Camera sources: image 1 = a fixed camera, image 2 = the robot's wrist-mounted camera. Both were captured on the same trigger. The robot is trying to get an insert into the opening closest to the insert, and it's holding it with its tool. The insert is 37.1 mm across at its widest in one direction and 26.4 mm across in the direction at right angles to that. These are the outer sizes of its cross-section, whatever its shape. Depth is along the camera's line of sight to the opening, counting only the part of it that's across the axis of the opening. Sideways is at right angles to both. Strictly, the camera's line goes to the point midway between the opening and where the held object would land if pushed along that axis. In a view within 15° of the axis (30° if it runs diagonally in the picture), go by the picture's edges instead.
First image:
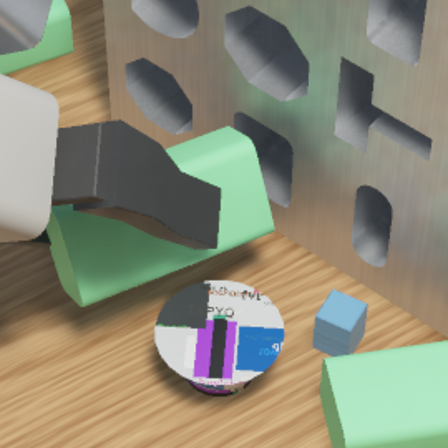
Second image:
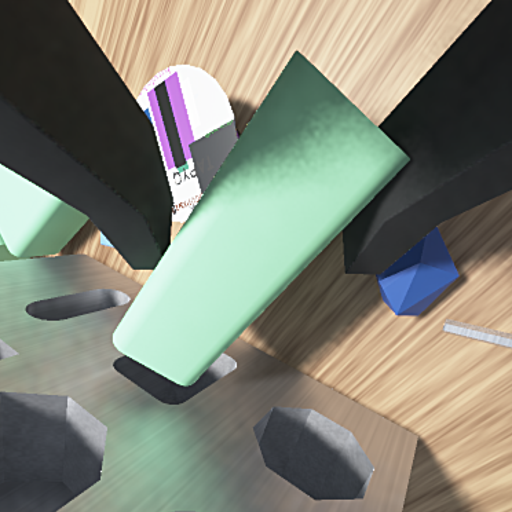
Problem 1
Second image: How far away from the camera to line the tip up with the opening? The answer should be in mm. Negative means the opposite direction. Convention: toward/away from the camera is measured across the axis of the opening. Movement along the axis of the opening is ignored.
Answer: 0.7
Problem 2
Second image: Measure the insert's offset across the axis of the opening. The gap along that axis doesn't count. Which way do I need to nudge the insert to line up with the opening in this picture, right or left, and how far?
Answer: Right, 5.8 mm
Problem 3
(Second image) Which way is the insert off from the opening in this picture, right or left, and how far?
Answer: Left, 5.8 mm
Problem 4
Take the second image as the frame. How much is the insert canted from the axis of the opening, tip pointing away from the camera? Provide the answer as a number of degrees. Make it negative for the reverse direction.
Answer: 14.2
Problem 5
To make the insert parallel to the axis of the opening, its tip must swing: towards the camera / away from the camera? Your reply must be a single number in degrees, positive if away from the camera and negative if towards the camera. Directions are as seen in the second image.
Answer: -14.2
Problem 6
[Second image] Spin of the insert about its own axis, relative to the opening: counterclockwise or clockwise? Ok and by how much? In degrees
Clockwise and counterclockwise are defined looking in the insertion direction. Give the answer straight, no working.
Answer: 31.1 degrees counterclockwise
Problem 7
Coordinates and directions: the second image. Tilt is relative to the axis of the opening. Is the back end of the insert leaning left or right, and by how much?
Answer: Right, 20.0°
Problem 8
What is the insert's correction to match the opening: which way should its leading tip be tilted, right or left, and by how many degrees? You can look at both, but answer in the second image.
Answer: Right, 20.0 degrees
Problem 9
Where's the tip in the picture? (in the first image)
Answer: x=250, y=179
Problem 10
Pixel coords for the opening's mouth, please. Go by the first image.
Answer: x=262, y=160
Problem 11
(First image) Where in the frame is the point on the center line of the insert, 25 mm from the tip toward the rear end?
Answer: x=187, y=203
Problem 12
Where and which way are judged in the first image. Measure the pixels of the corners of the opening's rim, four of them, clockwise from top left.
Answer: x=233, y=107, x=293, y=143, x=290, y=211, x=232, y=176
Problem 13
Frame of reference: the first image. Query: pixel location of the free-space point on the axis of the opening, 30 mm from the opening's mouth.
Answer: x=210, y=208
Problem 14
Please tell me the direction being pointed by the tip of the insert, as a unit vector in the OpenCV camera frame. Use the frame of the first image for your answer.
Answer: [0.89, -0.36, 0.29]
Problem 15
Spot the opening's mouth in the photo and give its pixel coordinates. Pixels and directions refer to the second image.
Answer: x=179, y=363
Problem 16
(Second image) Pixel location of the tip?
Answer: x=169, y=328
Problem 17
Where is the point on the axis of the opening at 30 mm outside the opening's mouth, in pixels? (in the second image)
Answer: x=199, y=280
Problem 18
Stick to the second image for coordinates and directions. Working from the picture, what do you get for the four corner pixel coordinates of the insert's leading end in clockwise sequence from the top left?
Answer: x=150, y=275, x=213, y=316, x=192, y=391, x=106, y=344
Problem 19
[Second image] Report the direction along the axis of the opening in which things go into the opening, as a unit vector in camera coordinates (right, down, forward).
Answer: [-0.26, 0.86, 0.44]
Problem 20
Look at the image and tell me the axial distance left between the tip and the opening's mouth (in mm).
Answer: 12.7
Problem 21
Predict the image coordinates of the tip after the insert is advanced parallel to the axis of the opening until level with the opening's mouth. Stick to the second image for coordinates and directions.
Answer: x=162, y=361
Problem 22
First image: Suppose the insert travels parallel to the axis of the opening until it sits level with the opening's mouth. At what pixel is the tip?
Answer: x=272, y=158
